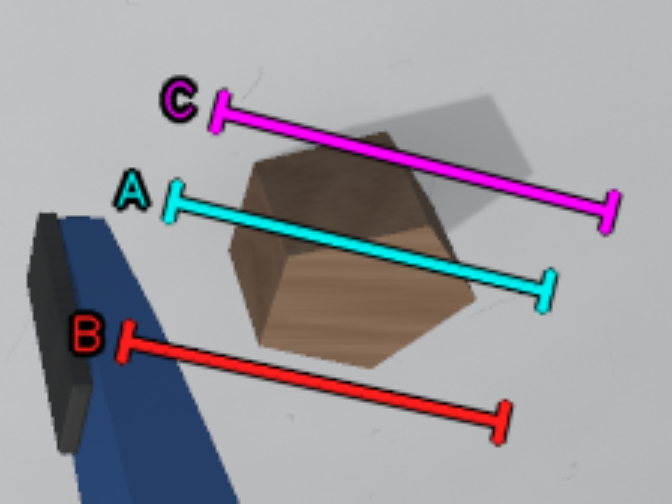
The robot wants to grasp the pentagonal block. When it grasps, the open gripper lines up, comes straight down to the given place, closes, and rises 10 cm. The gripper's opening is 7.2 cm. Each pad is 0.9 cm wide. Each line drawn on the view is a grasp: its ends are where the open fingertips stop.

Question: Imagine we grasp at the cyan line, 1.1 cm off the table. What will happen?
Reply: It's held firmly, and lifts cleanly.
